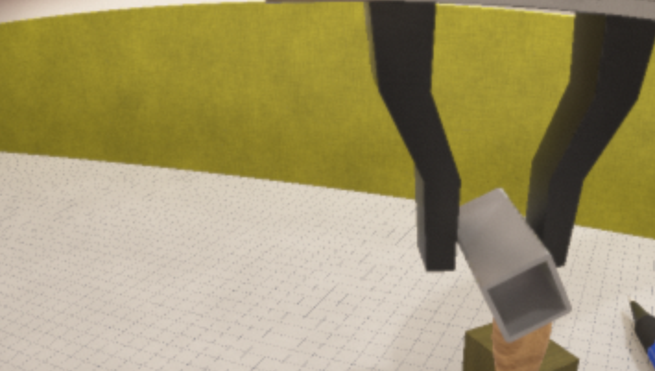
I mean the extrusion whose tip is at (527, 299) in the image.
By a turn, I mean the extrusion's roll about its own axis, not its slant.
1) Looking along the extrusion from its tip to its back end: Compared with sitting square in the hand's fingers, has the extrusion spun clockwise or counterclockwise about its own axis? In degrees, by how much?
counterclockwise, 28 degrees
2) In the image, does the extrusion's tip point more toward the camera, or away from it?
toward
